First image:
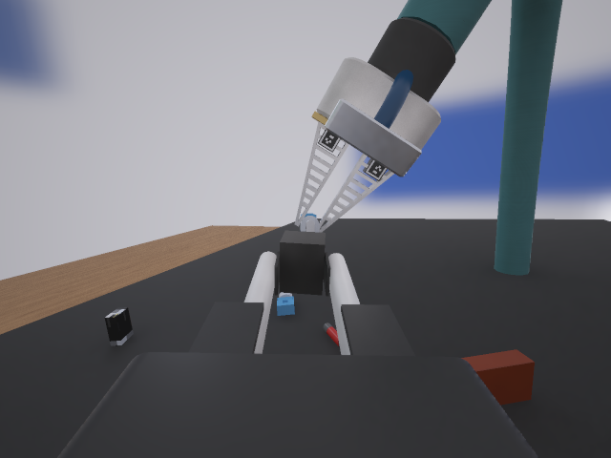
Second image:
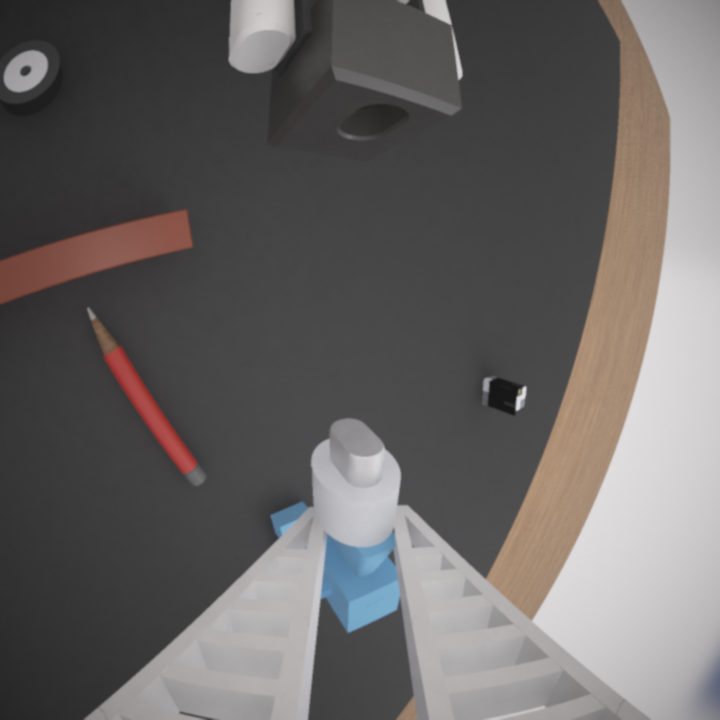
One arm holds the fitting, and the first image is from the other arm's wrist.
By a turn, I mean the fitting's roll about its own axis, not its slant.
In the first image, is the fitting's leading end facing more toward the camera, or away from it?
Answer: toward
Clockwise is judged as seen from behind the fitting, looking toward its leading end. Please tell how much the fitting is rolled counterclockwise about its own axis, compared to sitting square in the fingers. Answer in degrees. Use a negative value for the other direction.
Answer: -29
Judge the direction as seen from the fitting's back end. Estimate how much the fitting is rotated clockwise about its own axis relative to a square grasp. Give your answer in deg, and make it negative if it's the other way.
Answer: 29
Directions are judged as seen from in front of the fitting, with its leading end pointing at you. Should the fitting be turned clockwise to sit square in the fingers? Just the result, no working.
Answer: yes
